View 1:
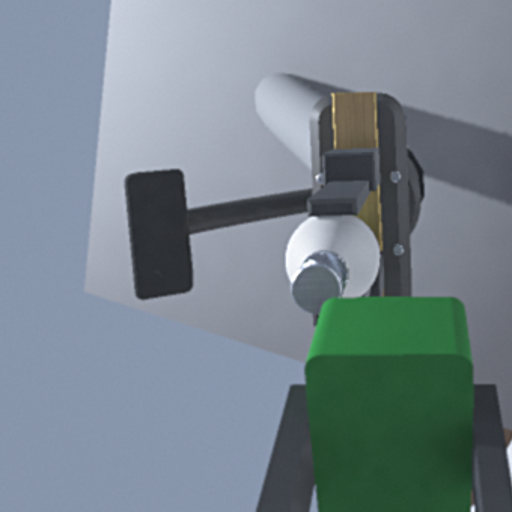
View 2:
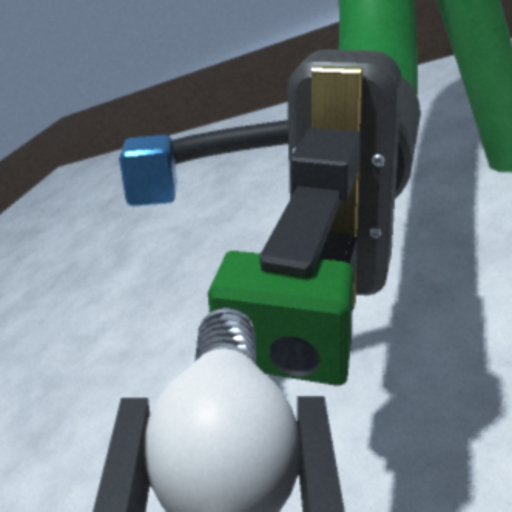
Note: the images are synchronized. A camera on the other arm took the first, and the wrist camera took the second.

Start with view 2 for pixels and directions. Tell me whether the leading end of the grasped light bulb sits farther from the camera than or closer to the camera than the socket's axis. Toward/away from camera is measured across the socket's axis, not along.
closer

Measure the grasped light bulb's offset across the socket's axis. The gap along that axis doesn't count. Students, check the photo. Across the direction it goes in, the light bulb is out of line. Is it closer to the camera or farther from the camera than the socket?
Closer

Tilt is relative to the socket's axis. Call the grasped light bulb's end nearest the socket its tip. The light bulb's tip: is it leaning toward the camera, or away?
away

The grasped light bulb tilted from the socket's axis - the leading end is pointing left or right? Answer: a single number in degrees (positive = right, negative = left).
-13

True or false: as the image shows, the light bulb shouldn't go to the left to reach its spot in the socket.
True
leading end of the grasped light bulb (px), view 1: (316, 289)
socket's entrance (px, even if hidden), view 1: (415, 388)
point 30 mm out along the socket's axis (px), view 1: (416, 311)
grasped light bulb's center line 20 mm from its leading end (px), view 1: (327, 268)
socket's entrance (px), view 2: (294, 356)
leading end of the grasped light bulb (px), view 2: (226, 330)
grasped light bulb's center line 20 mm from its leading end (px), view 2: (224, 396)
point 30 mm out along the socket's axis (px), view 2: (274, 447)
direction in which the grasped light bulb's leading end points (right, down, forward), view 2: [0.04, -0.37, 0.93]
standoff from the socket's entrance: 21.6 mm
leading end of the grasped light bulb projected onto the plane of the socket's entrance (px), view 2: (247, 276)
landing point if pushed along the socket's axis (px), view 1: (298, 342)
